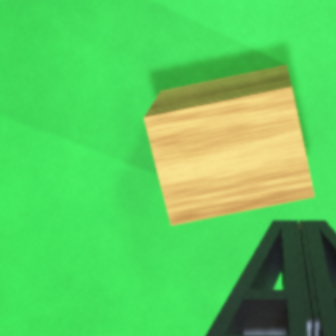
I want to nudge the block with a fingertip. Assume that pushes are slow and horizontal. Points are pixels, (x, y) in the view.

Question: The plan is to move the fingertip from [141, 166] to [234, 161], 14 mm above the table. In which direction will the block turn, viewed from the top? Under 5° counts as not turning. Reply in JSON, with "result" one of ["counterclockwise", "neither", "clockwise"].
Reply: {"result": "counterclockwise"}

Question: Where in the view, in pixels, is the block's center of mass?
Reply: [232, 140]

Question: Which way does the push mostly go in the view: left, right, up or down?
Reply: right
